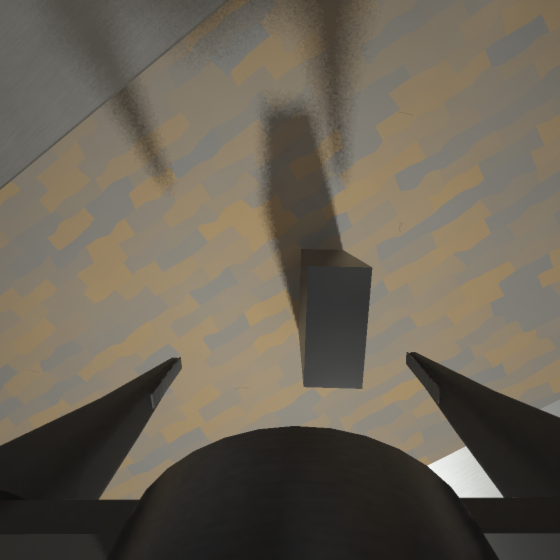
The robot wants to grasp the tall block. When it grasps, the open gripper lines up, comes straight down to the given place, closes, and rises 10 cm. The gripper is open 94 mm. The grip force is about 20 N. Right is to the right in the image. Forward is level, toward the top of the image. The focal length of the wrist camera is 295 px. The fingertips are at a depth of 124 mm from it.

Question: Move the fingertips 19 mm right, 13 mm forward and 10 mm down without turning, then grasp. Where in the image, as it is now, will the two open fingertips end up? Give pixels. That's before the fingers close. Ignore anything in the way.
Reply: (229, 325) and (444, 320)

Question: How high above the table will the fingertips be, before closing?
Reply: 56 mm

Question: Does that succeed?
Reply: Yes
